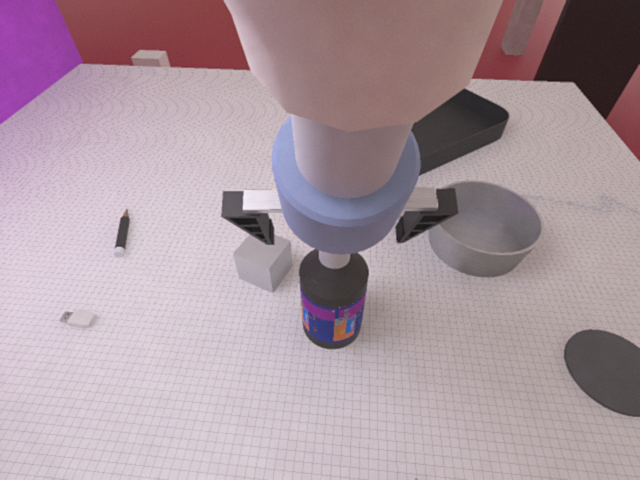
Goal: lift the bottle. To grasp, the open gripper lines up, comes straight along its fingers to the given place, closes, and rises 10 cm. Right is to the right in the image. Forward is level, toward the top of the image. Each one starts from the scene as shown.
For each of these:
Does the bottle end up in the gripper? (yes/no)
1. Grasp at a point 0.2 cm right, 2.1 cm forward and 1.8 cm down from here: no
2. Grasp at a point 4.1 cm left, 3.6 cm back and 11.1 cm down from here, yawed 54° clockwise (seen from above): no
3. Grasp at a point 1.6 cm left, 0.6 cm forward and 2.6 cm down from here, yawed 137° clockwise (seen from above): no
